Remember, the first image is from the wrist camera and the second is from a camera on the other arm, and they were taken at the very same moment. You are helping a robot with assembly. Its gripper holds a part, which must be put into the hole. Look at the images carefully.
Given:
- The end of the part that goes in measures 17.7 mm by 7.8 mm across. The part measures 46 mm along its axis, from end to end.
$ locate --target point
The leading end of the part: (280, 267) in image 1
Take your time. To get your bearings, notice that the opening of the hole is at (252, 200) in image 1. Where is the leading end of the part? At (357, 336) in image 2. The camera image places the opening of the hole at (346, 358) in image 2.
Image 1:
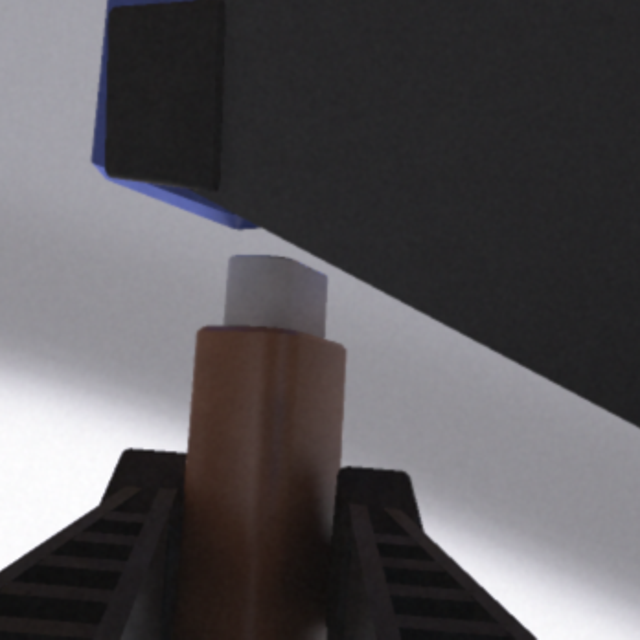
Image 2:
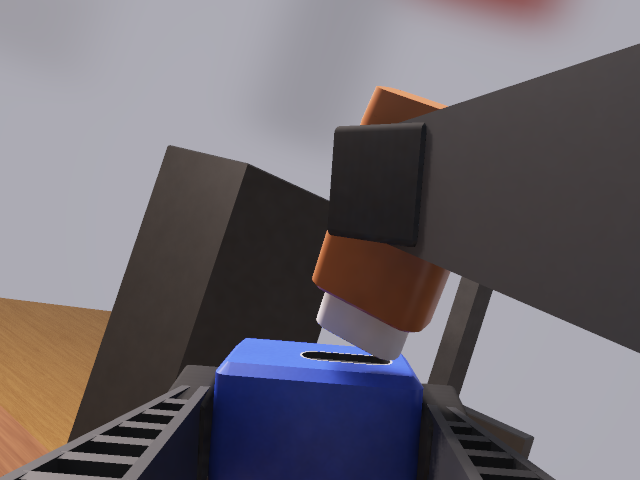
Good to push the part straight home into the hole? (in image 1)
Not yet. Swing the part's tail end 4° left and 23° farther from the camera, pivoting on its tip. Turn it 25° counterclockwise, as seen from its tail end. Move the part 4.2 mm left and 6.7 mm farther from the camera. Then slide it straight in.
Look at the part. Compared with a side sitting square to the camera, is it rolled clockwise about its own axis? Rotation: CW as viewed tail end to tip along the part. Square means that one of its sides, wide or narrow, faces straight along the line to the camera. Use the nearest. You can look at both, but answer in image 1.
no
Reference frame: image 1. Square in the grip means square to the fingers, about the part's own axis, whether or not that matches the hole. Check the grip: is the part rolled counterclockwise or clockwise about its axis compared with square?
counterclockwise
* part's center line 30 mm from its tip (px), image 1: (262, 540)
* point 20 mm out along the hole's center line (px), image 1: (232, 358)
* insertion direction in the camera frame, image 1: [0.13, -0.98, -0.18]
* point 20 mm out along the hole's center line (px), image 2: (353, 261)
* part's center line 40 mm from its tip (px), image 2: (427, 138)
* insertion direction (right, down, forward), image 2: [-0.07, 1.00, 0.00]
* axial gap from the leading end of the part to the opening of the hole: 5.9 mm
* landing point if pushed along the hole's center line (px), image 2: (355, 367)
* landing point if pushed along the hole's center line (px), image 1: (286, 216)
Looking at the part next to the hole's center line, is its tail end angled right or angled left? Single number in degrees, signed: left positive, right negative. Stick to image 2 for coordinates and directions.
-13
